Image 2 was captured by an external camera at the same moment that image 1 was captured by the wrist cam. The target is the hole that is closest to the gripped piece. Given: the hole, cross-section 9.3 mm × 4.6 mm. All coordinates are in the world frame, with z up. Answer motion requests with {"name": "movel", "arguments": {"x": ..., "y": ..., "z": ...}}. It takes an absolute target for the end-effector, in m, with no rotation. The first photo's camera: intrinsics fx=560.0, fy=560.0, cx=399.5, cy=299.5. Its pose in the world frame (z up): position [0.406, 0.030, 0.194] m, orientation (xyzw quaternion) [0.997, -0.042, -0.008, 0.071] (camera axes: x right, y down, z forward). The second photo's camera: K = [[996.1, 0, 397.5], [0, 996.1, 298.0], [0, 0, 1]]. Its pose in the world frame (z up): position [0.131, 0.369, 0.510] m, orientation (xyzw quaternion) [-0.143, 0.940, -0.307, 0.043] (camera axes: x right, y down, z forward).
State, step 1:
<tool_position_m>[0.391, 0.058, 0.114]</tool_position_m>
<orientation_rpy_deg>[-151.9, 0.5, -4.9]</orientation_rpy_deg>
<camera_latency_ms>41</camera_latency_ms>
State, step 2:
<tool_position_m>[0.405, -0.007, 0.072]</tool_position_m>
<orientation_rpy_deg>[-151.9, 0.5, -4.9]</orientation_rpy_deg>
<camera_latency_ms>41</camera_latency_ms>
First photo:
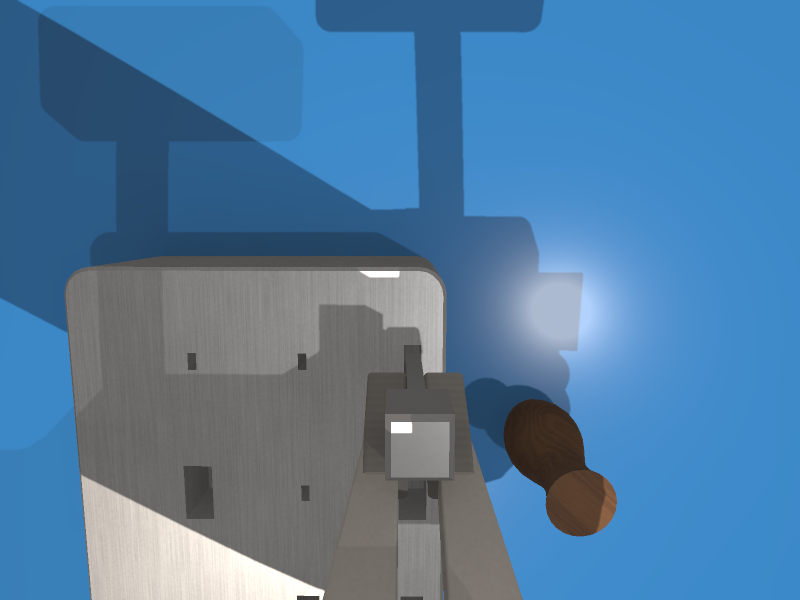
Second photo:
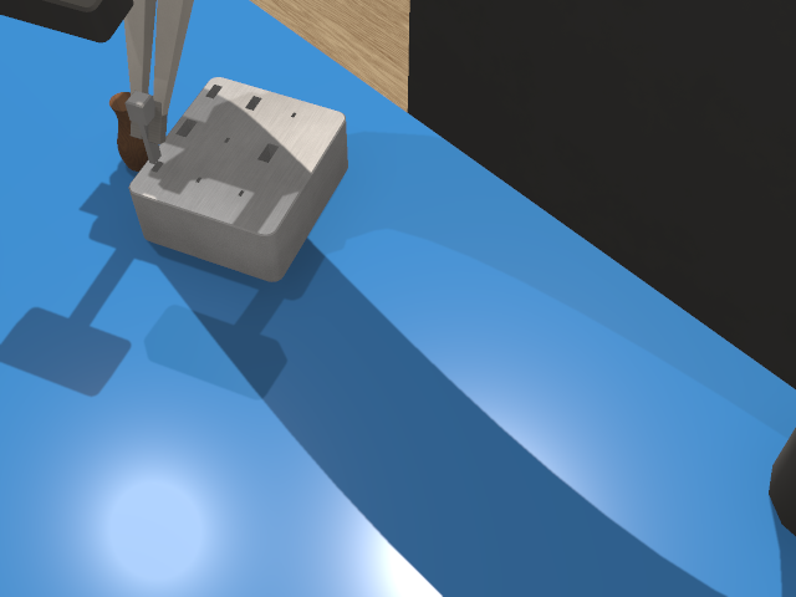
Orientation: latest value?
[-151.9, 0.5, -4.9]

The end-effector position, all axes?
[0.405, -0.007, 0.072]
